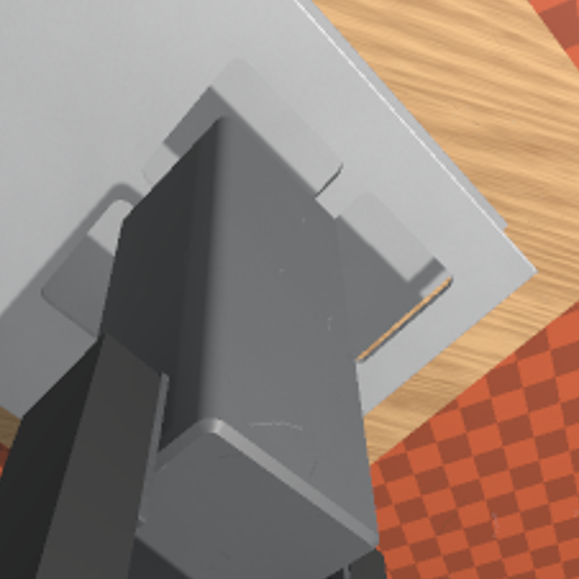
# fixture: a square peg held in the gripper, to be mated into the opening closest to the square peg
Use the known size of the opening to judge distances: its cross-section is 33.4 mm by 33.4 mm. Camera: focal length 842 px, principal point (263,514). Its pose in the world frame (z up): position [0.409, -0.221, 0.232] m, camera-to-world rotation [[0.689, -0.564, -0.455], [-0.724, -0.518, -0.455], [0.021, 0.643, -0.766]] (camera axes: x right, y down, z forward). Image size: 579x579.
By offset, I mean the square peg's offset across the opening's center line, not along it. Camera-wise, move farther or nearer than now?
Nearer
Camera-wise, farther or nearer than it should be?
Farther
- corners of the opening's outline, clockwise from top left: (237,51), (347,166), (246,269), (137,173)
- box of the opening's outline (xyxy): [137, 51, 347, 269]
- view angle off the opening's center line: 17.7 degrees
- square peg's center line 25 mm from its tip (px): (226,291)
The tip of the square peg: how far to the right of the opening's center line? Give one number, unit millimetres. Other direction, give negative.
-2.6
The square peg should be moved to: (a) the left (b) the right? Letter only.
b
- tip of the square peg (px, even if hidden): (229,223)
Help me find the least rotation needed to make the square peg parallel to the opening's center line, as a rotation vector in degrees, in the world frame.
[-4, 6, 0]
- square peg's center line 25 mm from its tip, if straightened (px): (227,275)
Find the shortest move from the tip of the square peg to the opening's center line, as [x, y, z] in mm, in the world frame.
[3.8, -0.2, 0.0]
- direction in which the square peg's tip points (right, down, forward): [-0.01, -0.73, 0.68]
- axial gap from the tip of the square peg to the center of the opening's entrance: 25.1 mm
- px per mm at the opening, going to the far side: 4.6
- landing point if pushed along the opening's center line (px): (230,181)
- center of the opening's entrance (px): (242,169)
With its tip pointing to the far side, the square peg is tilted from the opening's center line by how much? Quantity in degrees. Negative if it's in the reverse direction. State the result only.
-7.1
